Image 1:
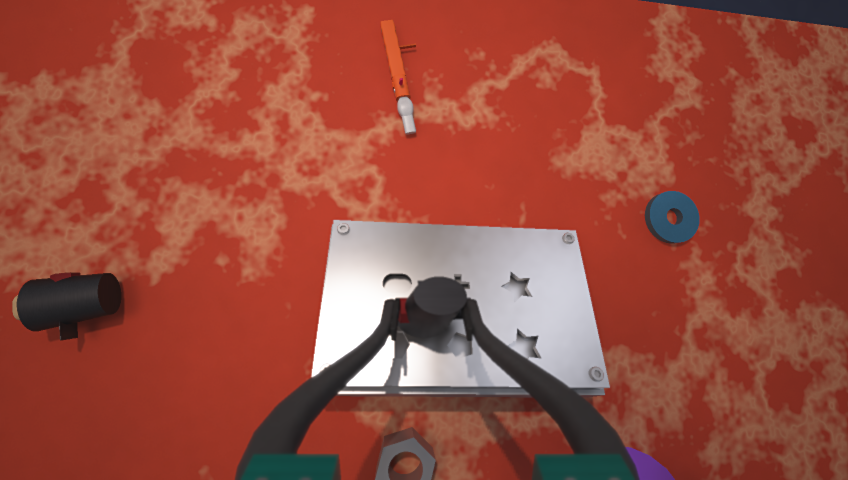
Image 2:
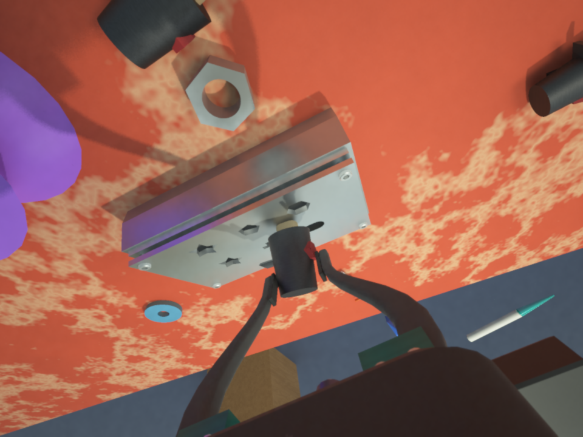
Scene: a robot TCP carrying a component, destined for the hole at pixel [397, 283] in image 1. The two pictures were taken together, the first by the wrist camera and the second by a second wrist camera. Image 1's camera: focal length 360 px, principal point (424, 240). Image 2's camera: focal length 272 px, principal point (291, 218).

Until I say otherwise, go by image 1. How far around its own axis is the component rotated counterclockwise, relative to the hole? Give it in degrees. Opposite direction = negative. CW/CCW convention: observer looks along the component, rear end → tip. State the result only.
4.7

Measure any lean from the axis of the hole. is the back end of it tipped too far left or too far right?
right

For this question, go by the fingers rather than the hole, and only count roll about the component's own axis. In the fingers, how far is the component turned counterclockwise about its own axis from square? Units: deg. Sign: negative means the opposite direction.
4.7

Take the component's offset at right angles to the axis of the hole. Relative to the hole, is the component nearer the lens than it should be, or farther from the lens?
Nearer

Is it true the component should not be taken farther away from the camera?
No

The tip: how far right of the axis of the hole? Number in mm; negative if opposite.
13.9

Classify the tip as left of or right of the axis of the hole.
right
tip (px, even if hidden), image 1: (421, 321)
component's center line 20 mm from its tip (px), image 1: (430, 309)
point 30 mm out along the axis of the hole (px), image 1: (398, 257)
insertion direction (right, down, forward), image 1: [-0.09, 0.45, 0.89]
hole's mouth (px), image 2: (313, 226)
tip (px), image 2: (286, 224)
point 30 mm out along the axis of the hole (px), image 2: (329, 272)
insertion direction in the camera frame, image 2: [-0.27, -0.84, 0.47]
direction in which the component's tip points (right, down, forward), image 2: [-0.17, -0.88, 0.45]
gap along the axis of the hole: 0.8 mm
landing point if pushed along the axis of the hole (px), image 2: (286, 223)
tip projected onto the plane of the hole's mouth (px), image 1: (420, 321)
